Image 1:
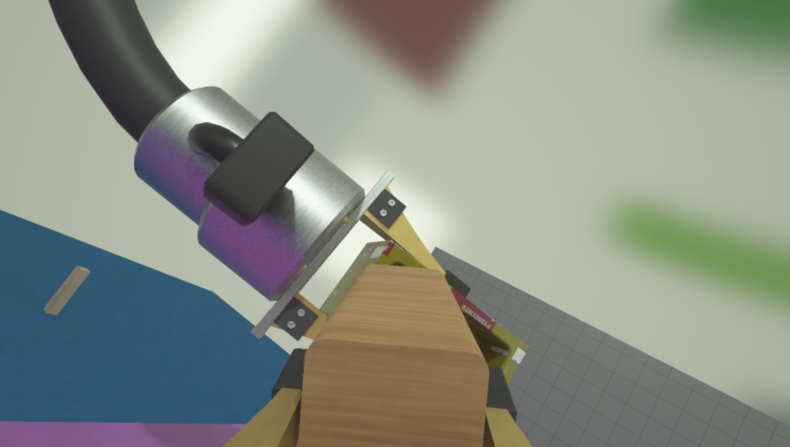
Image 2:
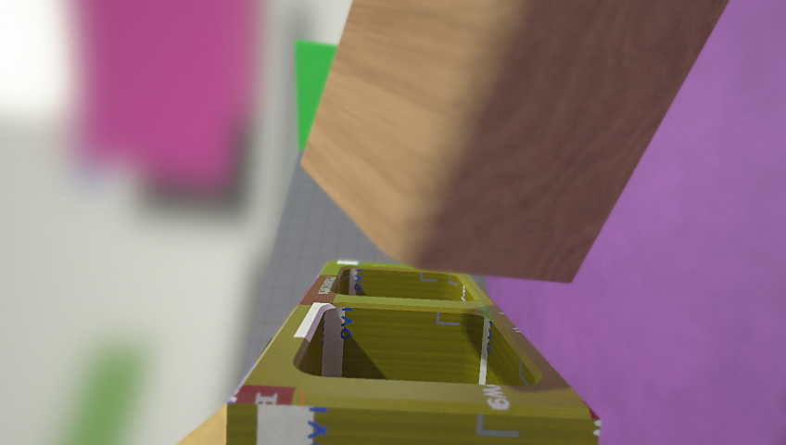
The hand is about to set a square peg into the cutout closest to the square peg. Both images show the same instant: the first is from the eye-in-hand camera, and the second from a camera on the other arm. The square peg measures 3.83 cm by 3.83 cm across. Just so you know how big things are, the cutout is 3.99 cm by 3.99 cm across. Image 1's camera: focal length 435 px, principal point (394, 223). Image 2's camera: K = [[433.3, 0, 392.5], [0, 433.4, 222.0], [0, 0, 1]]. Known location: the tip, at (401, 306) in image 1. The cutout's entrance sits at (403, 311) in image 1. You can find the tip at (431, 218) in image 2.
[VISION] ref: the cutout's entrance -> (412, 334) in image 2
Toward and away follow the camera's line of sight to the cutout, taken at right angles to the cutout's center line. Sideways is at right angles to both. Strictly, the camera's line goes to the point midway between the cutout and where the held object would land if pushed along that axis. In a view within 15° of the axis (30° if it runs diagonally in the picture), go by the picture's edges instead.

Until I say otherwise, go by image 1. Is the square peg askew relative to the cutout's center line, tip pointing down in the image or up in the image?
up
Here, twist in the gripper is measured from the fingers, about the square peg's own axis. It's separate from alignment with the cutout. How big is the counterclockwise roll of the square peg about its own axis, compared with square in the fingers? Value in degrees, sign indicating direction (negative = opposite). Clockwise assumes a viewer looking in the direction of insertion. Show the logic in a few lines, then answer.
Across its tip, its midline runs from (361, 303) to (441, 310)
Square in the fingers, that would run from (361, 303) to (441, 310)
So it's rolled about 0°
Answer: 0
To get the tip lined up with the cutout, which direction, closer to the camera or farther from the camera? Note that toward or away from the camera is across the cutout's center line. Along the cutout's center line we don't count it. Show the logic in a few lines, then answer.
Image 1: tip at (401, 306), cutout at (403, 311)
Image 2: tip at (431, 218), cutout at (412, 334)
Let g be the gap along the axis, d the offset away from image 1's camera, and s the offset downward in image 1
s ≈ -2.1 mm
In image 1 it looks -1.6 mm out along the axis: 0.35 g + 0.93 d + 0.01 s = -1.6
In image 2 it looks 19.6 mm out along the axis: 0.94 g + 0.31 d + 0.12 s = 19.6
Solving: g = 24.8 mm, d = -11.0 mm
Answer: farther
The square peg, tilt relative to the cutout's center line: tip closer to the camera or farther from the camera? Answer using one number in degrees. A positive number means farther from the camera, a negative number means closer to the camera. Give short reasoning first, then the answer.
Tip at (401, 306)
50 mm back along its center line: (398, 338)
If it were straight, that would be at (446, 321)
The difference has a component of 36.5 px closer to the camera
At about 2.54 px/mm, that's 36.5 / 2.54 = 14.4 mm
Its back end leans asin(14.4 / 50) = 17° that way, so its tip points farther from the camera
Answer: 17
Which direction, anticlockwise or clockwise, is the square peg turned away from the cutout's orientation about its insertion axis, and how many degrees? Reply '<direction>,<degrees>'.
anticlockwise,32
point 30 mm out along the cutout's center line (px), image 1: (424, 319)
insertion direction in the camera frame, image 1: [-0.32, 0.07, 0.95]
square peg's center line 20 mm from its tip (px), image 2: (479, 106)
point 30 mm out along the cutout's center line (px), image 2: (421, 186)
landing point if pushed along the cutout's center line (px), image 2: (422, 356)
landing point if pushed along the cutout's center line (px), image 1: (385, 301)
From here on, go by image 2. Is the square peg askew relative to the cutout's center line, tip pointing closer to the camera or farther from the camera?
farther
